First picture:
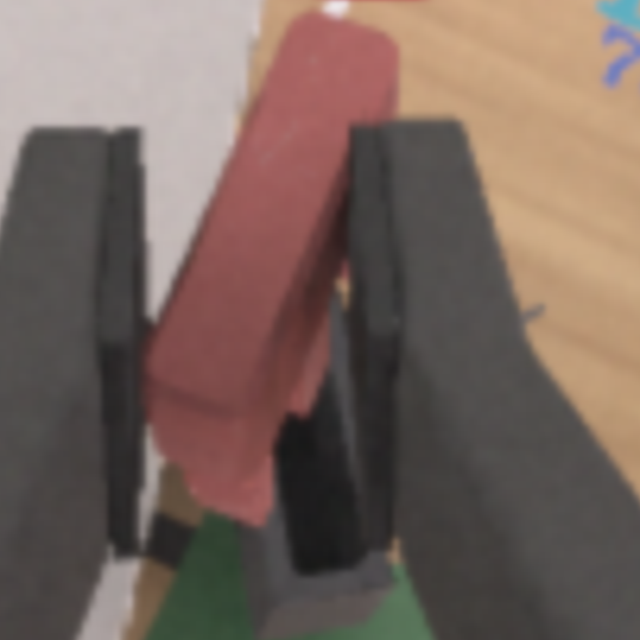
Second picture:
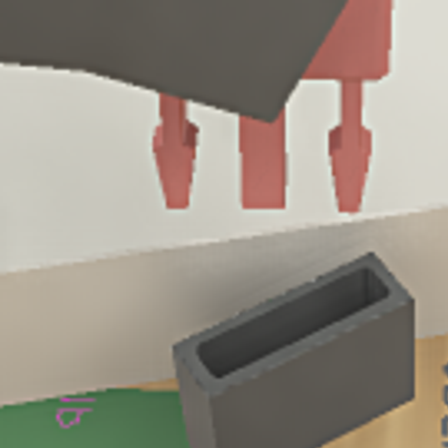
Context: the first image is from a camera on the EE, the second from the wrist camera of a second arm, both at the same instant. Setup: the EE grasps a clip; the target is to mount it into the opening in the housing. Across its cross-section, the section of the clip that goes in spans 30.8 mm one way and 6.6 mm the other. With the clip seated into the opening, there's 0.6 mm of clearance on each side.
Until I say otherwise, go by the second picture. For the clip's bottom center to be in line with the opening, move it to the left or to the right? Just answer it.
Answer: Right
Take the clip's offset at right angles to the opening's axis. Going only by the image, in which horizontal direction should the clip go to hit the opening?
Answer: Rightward
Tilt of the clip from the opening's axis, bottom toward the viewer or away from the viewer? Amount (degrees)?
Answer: Toward, 8°
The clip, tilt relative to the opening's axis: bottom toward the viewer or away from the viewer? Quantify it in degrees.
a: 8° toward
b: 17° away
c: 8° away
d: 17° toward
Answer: a
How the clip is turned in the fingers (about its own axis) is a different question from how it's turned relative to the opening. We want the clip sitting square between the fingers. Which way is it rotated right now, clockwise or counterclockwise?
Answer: Right now it's rotated clockwise, by 23°.
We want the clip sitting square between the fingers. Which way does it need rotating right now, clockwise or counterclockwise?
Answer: It needs rotating counterclockwise, by 23°.
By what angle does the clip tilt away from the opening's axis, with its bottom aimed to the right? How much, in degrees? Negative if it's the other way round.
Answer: -3
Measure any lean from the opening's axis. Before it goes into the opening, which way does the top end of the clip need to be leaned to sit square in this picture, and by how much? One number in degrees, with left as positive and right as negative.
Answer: 3°
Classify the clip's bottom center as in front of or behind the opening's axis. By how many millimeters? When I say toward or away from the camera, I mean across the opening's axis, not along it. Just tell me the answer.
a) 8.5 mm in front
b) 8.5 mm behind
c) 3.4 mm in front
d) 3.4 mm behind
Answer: d
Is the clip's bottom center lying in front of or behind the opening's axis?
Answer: Behind
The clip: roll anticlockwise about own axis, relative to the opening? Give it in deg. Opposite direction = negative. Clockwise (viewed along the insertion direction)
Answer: -32
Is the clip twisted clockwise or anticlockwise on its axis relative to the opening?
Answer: Clockwise
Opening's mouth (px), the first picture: [304, 416]
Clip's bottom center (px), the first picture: [285, 376]
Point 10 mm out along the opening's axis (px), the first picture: [313, 393]
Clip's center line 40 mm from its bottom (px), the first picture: [272, 202]
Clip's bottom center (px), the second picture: [264, 197]
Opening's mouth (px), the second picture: [294, 320]
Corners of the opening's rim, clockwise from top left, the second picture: [191, 347], [368, 264], [394, 294], [215, 381]
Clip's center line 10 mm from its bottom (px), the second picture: [263, 140]
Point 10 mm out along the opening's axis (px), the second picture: [290, 277]
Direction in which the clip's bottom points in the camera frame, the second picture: [-0.05, 0.78, 0.63]
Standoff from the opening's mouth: 24.0 mm
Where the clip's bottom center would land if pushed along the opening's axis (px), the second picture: [275, 306]
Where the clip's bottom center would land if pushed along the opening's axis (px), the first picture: [265, 433]
